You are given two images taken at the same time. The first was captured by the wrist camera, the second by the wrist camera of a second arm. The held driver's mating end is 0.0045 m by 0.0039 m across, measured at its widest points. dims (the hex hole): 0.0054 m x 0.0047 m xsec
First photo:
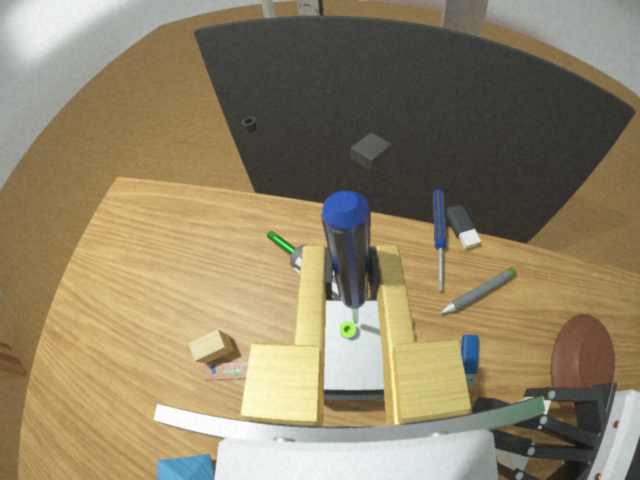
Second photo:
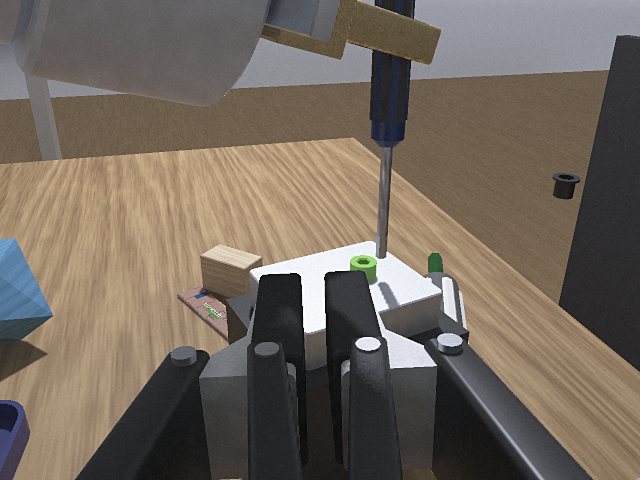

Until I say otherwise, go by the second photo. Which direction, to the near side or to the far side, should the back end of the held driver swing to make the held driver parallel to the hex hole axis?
Near side
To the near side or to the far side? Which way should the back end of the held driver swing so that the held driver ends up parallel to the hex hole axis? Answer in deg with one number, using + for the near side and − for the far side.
4
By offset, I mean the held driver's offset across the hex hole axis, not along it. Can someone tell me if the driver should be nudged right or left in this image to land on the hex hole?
It should be nudged left.
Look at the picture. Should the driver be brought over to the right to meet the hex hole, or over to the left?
left
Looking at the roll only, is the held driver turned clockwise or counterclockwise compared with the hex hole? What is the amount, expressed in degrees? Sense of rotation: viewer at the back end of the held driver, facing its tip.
Unclear from this view: probably between 11 deg clockwise and 25 deg counterclockwise. A closer look or another angle would help.
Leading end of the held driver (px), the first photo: (355, 321)
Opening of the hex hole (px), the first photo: (347, 329)
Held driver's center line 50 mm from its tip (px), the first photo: (353, 296)
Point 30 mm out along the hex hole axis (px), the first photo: (348, 319)
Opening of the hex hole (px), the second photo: (363, 261)
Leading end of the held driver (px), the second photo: (380, 257)
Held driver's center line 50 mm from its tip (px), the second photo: (387, 137)
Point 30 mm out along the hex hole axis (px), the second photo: (366, 194)
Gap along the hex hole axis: 0.003 m
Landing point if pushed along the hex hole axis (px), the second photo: (380, 264)
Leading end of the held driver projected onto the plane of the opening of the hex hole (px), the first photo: (355, 322)
